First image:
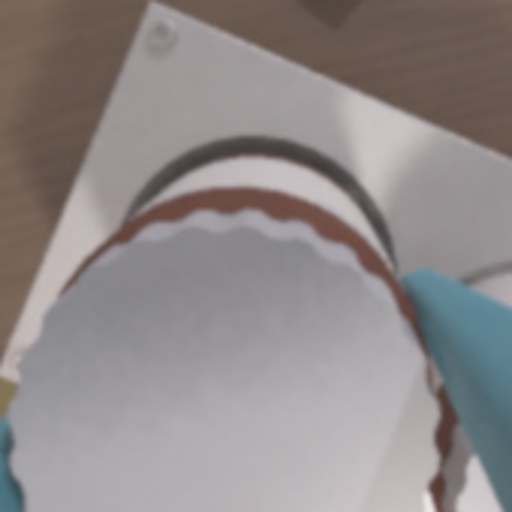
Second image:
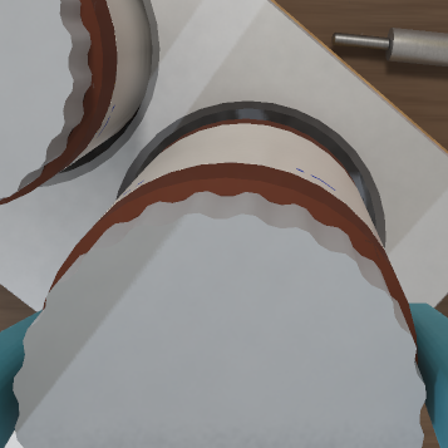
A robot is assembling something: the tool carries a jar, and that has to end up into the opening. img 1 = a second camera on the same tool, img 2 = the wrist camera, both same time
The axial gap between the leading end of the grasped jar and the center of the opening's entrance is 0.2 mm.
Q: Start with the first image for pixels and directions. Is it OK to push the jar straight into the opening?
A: Yes. It's lined up and straight, so slide it straight in.
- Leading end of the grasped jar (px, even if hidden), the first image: (255, 279)
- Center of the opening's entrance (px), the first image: (253, 278)
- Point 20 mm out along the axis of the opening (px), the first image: (248, 303)
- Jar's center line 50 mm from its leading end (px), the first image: (240, 354)
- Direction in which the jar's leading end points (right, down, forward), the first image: [0.02, -0.11, 0.99]
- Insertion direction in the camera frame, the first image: [0.02, -0.11, 0.99]
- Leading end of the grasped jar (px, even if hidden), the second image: (246, 237)
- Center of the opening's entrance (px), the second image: (248, 237)
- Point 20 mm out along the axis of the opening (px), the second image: (244, 264)
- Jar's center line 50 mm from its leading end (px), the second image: (233, 320)
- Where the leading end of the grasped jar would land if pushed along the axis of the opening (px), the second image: (246, 236)
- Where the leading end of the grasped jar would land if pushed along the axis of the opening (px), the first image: (255, 278)
